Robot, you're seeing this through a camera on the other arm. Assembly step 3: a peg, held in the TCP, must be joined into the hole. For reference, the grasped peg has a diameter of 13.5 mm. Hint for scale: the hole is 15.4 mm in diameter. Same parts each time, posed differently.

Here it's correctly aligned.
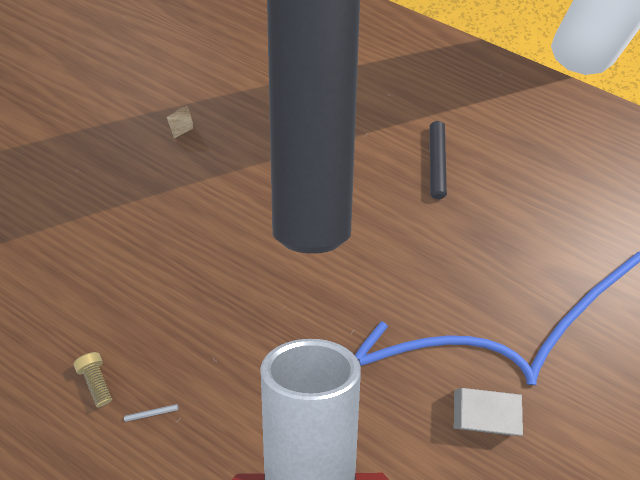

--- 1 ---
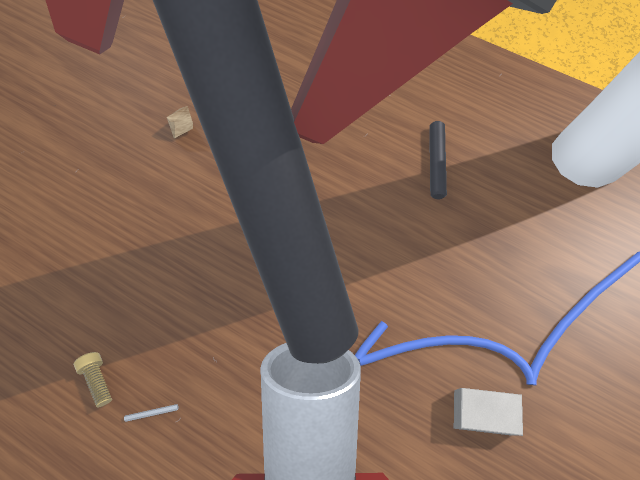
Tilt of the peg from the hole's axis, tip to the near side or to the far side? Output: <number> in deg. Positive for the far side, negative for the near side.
5

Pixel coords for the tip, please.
[326, 345]

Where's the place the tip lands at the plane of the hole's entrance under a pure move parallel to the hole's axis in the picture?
[325, 364]

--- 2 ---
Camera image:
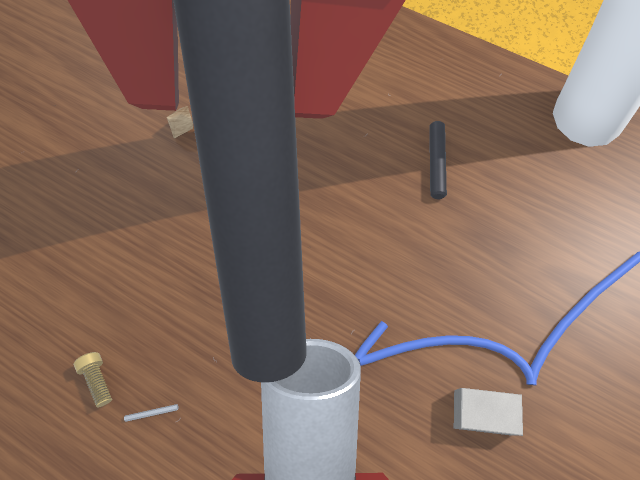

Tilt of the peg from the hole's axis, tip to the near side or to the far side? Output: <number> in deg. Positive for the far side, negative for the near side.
11

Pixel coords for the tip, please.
[269, 360]

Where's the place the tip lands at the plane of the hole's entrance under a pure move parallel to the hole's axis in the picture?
[270, 376]

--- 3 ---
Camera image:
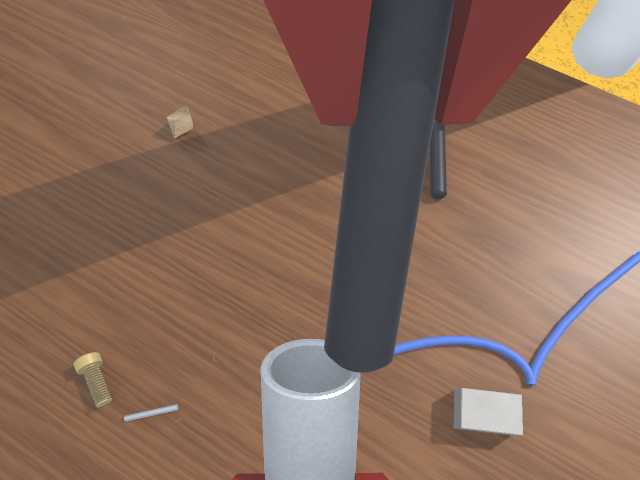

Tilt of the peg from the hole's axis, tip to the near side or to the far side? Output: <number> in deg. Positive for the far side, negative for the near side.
-2

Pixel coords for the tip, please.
[357, 357]

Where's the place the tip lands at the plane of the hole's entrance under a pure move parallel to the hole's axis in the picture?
[357, 360]

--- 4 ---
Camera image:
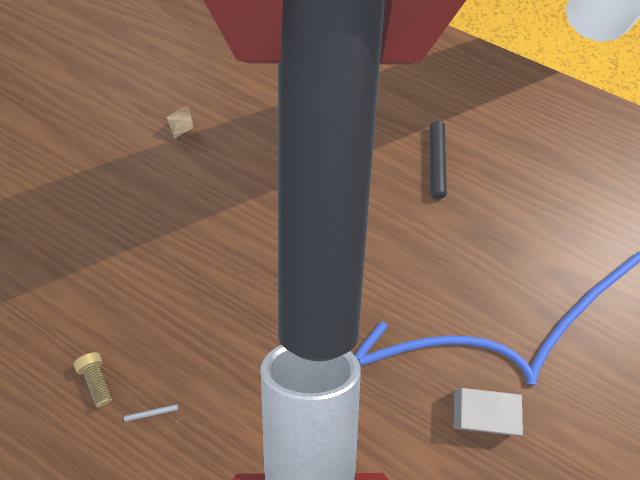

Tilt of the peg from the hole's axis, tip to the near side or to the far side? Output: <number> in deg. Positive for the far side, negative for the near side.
2

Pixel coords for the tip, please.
[317, 343]

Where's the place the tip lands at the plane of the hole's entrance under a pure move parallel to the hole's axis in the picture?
[317, 392]

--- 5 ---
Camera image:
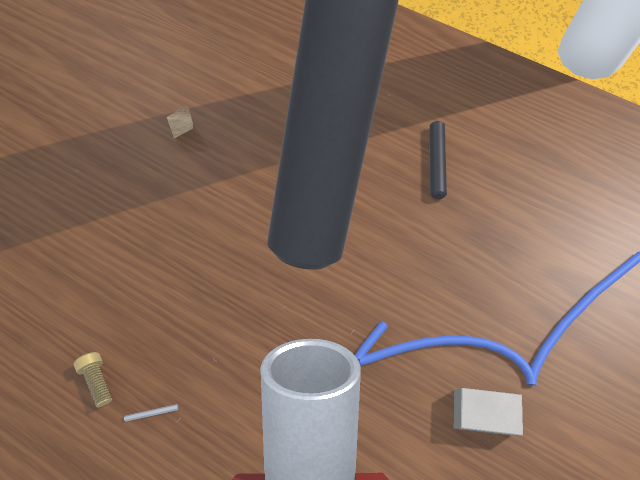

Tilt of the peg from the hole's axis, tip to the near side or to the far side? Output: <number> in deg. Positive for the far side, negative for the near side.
0

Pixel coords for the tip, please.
[303, 257]

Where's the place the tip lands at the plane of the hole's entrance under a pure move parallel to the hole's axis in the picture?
[303, 360]

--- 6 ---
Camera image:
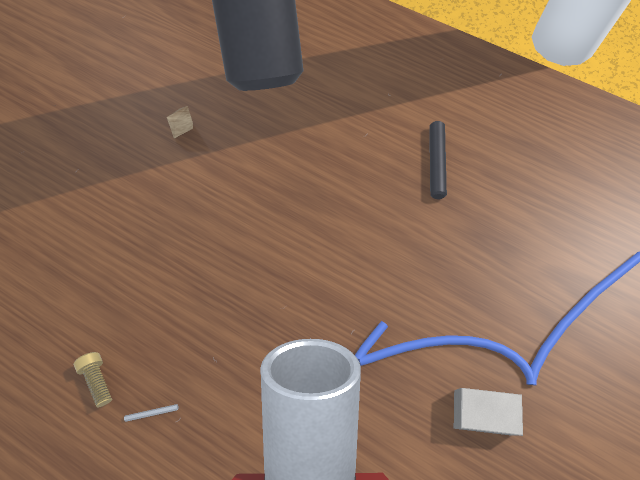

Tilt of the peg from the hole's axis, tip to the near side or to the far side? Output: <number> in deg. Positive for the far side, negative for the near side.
1

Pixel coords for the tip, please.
[266, 86]

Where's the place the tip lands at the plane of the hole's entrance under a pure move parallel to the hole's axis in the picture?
[272, 332]

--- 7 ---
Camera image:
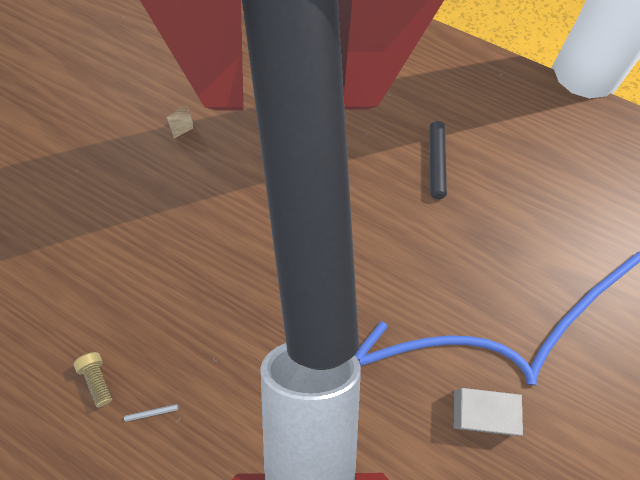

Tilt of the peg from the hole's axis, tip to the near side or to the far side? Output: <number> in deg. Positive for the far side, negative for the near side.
1

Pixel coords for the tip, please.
[323, 353]

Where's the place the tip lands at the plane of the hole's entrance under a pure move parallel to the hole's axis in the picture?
[323, 367]
